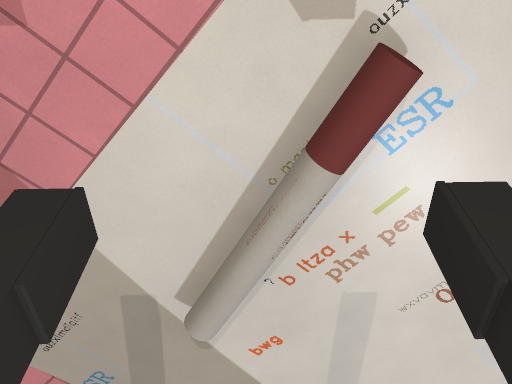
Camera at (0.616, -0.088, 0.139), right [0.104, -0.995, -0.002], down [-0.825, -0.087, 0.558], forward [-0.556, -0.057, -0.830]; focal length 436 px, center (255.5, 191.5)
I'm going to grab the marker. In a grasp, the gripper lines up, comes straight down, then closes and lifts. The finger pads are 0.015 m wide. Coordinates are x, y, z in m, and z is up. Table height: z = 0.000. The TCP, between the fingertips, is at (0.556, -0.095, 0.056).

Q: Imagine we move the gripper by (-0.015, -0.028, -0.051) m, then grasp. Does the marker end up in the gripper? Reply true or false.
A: true
